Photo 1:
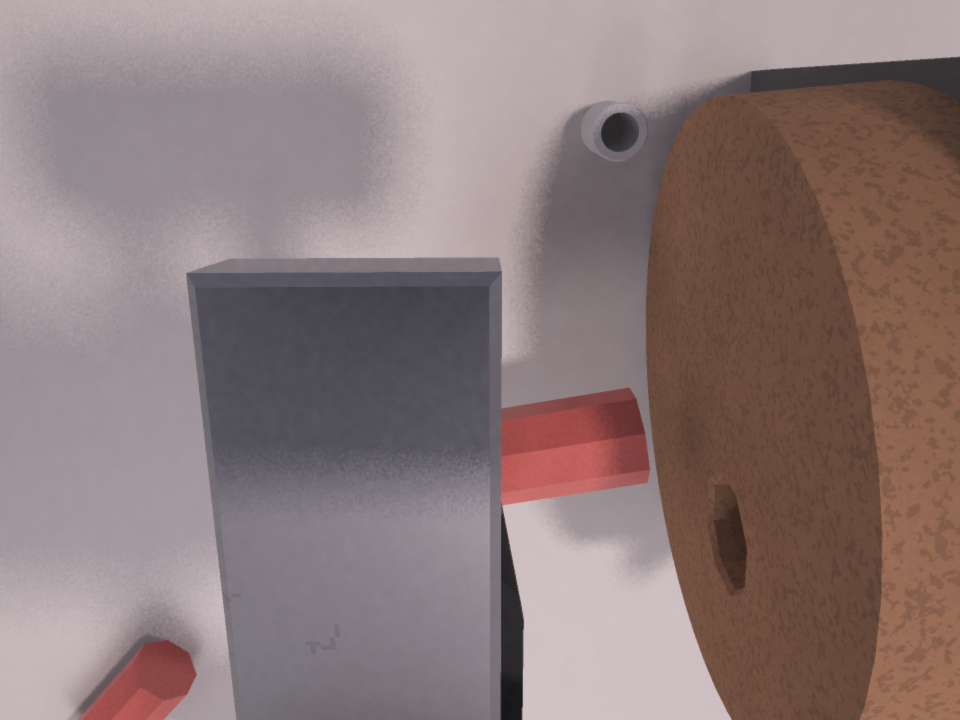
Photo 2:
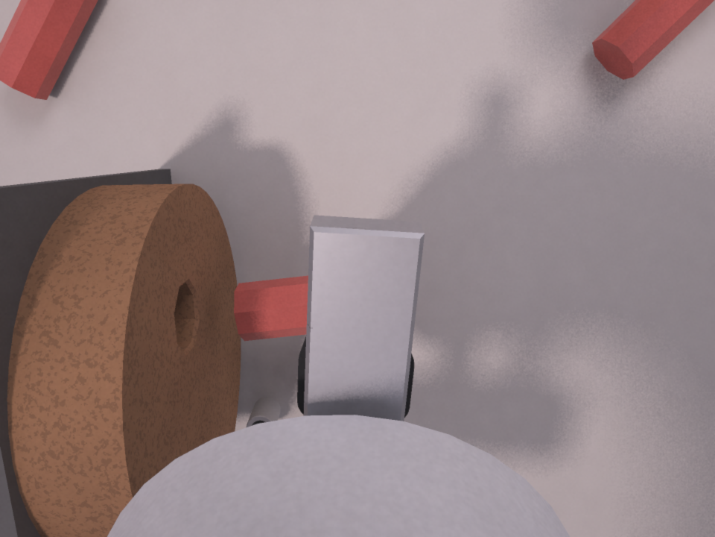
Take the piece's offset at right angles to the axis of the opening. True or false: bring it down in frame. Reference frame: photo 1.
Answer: True

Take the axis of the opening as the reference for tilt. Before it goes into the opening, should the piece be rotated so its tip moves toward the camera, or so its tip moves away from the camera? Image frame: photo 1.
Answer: It should be rotated so its tip moves away from the camera.

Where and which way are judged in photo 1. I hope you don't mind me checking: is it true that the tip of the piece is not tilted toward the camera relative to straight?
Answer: No

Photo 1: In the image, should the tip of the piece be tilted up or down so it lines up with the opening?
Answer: down

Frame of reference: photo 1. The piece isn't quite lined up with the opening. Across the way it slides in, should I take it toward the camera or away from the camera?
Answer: toward

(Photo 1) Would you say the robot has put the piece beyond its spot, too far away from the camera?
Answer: Yes

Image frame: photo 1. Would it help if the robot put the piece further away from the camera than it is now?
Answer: No
